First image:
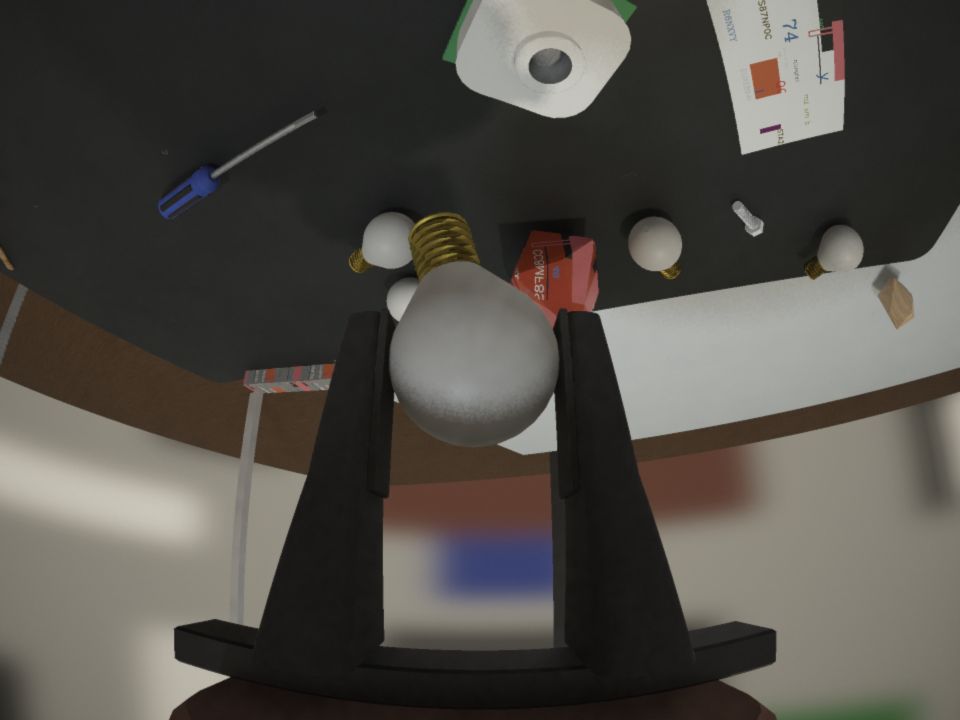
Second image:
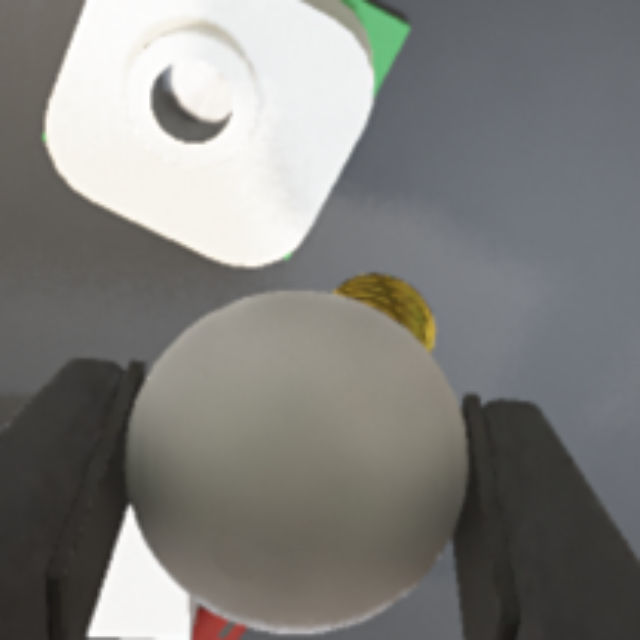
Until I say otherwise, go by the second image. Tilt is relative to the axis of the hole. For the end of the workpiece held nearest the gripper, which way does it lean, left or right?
left

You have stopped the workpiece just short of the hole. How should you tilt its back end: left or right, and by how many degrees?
Right, 15°

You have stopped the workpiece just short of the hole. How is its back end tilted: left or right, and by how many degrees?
Left, 15°

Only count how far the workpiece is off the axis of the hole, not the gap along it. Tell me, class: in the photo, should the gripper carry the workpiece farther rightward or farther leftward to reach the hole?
It should carry it farther leftward.
